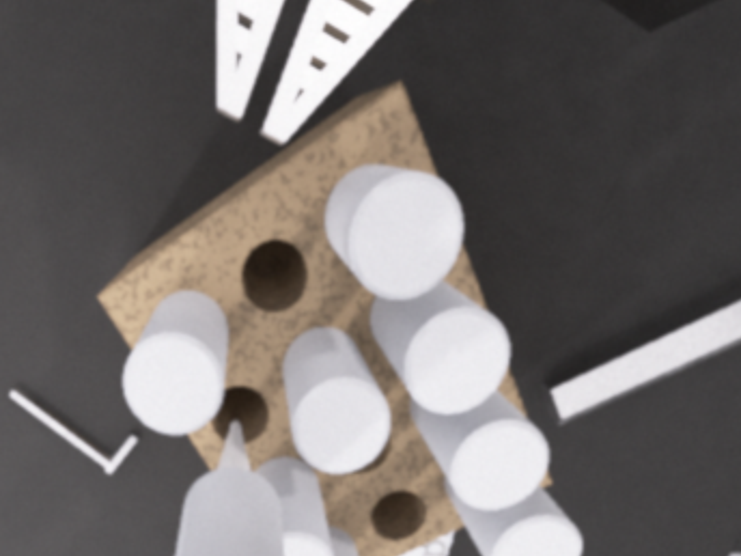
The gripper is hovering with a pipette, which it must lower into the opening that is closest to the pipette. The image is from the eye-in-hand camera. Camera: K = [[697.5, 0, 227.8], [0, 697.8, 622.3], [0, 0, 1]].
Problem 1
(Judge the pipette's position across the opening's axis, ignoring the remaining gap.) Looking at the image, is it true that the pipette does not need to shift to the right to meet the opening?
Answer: No

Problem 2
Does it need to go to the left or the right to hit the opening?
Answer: right

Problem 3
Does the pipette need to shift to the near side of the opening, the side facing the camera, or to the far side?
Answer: near

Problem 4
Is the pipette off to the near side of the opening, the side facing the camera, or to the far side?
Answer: far
